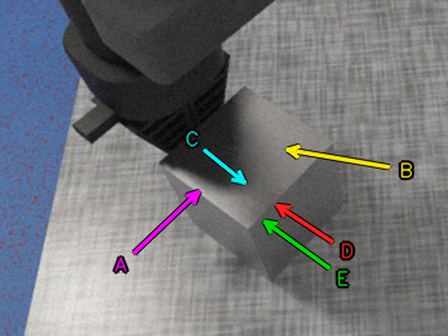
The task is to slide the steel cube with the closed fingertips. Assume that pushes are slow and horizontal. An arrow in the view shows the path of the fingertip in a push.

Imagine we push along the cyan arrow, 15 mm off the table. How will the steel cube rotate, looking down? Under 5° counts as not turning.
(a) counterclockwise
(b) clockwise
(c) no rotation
c
